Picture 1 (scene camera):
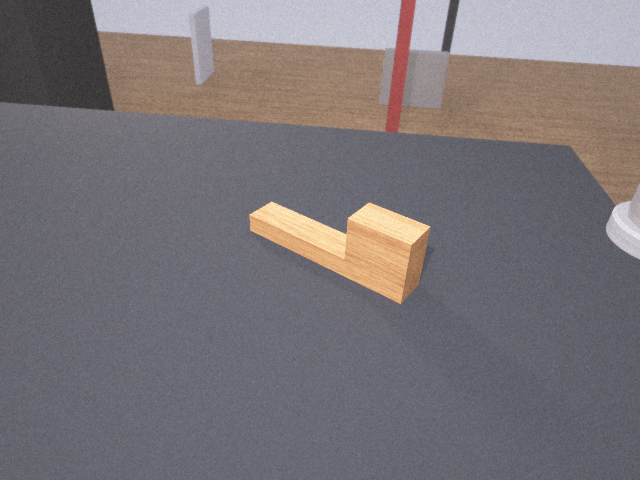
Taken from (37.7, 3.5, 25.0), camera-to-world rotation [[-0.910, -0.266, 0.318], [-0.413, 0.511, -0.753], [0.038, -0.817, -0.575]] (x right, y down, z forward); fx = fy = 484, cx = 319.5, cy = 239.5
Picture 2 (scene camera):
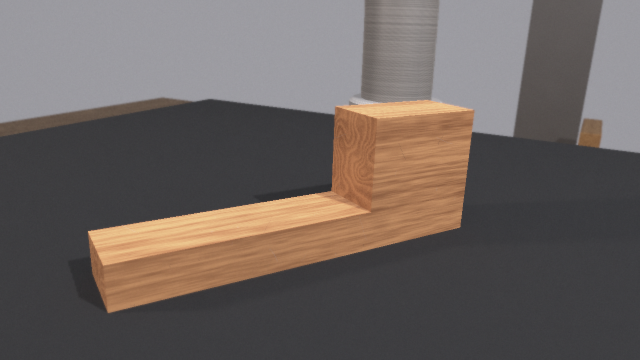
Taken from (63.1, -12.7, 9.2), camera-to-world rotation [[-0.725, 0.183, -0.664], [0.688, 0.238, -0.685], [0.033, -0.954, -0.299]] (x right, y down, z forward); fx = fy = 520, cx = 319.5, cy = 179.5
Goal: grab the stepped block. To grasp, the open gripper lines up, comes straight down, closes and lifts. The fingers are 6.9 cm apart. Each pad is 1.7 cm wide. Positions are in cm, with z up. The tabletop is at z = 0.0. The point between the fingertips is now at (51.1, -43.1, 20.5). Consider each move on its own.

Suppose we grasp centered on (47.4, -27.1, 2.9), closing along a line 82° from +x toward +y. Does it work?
Yes.

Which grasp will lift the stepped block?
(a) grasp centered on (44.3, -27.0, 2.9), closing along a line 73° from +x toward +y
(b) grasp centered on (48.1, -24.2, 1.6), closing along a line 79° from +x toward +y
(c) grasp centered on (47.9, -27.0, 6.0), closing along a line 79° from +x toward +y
(a)
